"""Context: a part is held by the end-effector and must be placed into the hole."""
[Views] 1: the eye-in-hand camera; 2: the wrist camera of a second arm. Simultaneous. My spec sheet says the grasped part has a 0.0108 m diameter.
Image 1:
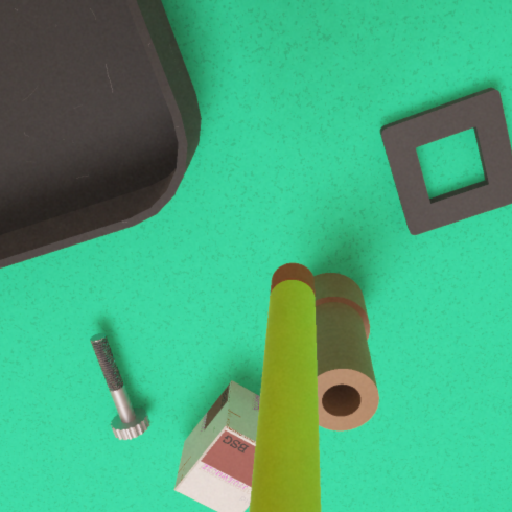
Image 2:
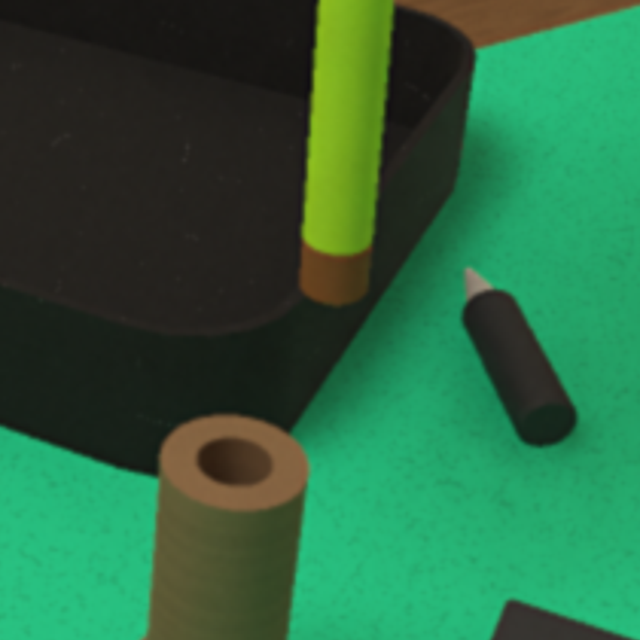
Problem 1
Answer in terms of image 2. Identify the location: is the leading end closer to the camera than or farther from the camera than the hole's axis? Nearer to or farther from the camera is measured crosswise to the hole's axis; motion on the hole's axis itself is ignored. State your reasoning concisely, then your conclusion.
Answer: Image 2: leading end at (333,290), hole at (234,461)
Image 1: leading end at (292,280), hole at (341,400)
Let g be the gap along the axis, d the offset away from image 2's camera, and s the offset to the right in image 2
s ≈ 11.8 mm
In image 2 it looks 29.0 mm out along the axis: 0.78 g + 0.62 d - 0.02 s = 29.0
In image 1 it looks -31.0 mm out along the axis: 0.58 g - 0.72 d - 0.38 s = -31.0
Solving: g = 5.0 mm, d = 40.9 mm
So: Farther

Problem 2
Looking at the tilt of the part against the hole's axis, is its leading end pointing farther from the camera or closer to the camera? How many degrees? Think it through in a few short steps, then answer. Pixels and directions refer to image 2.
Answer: Leading end at (333,290)
50 mm back along its center line: (355,10)
If it were straight, that would be at (368,9)
The difference has a component of 1.9 px closer to the camera
At about 2.82 px/mm, that's 1.9 / 2.82 = 0.7 mm
Its back end leans asin(0.7 / 50) = 1° that way, so its leading end points farther from the camera
So: 1° farther

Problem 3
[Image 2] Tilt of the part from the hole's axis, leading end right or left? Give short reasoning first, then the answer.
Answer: Leading end at (333,290)
50 mm back along its center line: (355,10)
If it were straight, that would be at (368,9)
The difference has a component of 13.1 px left
At about 6.83 px/mm, that's 13.1 / 6.83 = 1.9 mm
Its back end leans asin(1.9 / 50) = 2° that way, so its leading end points right
So: Right
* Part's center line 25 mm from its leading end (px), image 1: (291,332)
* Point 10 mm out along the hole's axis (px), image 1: (344,421)
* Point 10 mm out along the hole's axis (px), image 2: (240,406)
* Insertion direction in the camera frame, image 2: [-0.03, 0.88, 0.48]
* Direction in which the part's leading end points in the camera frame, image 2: [0.01, 0.87, 0.49]
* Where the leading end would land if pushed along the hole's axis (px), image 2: (330,316)
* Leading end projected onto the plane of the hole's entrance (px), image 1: (292,272)
